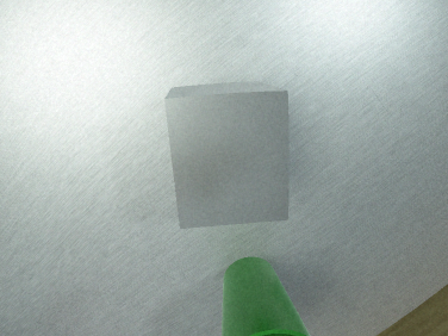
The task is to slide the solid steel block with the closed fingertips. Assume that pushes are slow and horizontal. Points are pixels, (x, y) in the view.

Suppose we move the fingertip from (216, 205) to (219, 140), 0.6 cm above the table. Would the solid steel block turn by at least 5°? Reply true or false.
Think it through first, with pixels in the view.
In the view, it goes mostly up.
The center of mass is at (224, 144). Projected to the push's height, it's at (219, 133).
The push's line passes through the center of mass.
Pushing up, through the center of mass, slides it with almost no turn.
Answer: false
